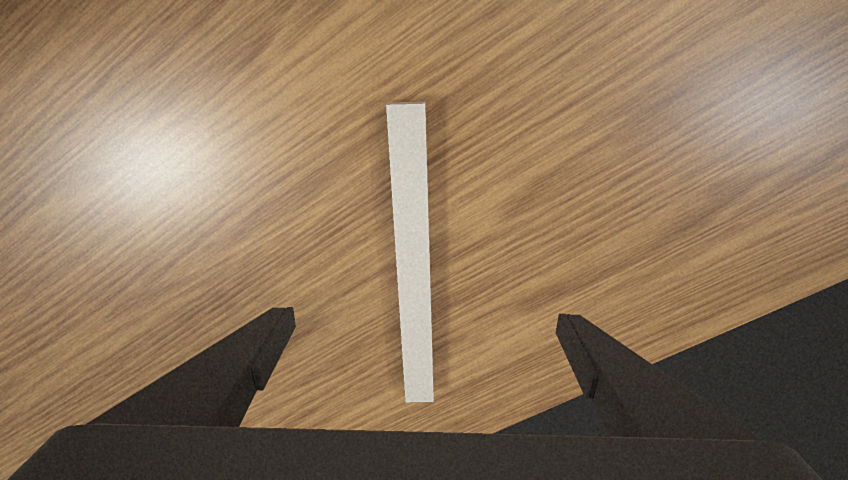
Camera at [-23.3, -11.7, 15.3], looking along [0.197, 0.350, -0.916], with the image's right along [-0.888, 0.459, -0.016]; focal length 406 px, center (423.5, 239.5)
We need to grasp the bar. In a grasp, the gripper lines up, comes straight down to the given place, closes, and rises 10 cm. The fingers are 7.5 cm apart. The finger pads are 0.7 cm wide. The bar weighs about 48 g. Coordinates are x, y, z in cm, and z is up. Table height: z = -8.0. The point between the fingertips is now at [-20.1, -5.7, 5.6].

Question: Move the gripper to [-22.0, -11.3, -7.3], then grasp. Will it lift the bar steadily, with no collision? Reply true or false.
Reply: false

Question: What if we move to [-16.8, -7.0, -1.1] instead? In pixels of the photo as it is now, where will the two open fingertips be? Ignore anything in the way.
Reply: [263, 236] and [432, 240]

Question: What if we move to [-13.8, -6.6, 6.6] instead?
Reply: [86, 399] and [346, 405]

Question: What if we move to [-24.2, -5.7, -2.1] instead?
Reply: [426, 180] and [597, 184]

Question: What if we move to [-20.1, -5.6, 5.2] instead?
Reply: [300, 313] and [554, 318]

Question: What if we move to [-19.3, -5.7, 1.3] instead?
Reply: [311, 261] and [506, 265]

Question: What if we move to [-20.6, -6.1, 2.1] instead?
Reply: [332, 247] and [540, 252]

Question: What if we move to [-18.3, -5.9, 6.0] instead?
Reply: [235, 343] and [499, 349]
